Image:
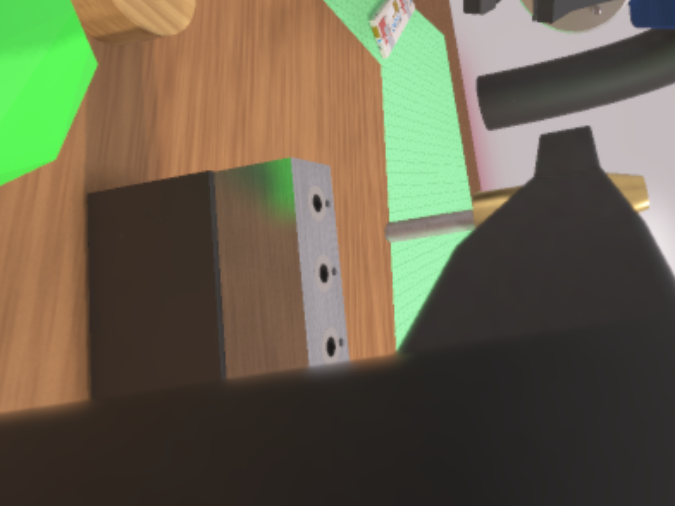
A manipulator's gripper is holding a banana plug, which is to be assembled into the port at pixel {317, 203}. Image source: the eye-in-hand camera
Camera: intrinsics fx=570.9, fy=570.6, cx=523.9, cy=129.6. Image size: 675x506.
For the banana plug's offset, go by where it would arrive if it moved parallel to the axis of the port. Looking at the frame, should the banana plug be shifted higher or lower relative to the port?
Higher
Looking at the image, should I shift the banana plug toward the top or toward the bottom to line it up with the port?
Shift it toward the top of the image.
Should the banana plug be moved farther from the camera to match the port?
Yes
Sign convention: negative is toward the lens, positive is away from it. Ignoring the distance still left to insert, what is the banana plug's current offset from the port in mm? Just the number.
-32.4
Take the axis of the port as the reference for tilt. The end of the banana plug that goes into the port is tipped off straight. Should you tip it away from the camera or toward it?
away
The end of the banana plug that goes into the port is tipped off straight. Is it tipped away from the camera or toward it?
toward
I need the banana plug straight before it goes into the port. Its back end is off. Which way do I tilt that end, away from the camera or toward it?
Toward the camera.
